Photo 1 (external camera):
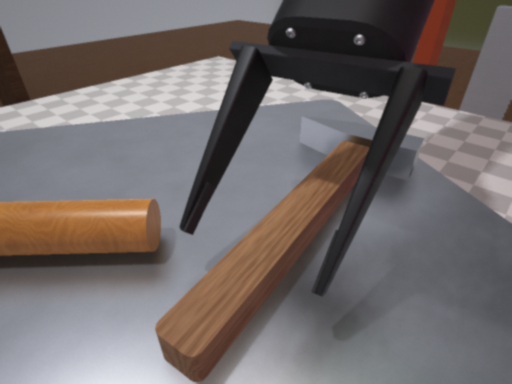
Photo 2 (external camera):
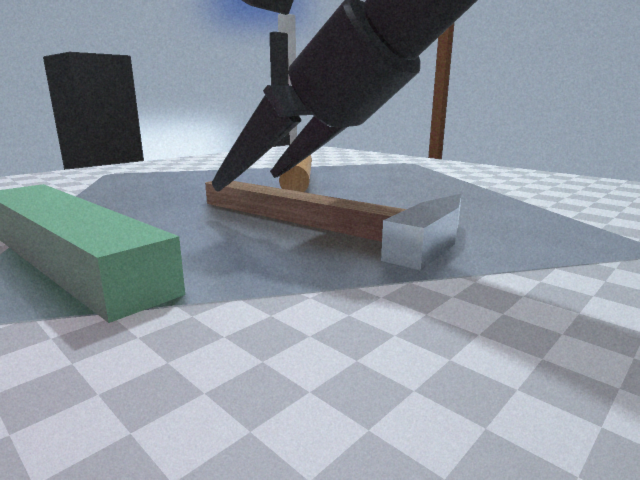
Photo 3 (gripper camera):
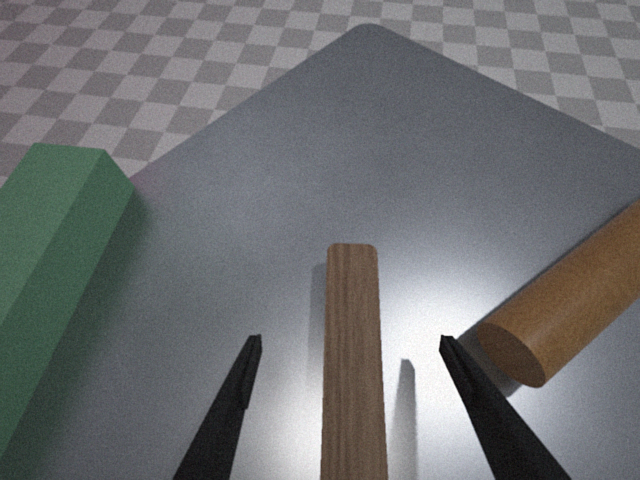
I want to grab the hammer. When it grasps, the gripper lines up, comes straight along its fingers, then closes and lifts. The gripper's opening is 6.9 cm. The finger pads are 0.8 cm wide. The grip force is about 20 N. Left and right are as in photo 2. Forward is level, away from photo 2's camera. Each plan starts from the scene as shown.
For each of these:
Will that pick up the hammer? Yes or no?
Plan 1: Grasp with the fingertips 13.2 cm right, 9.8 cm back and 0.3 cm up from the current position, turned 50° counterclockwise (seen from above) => No
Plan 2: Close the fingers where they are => No
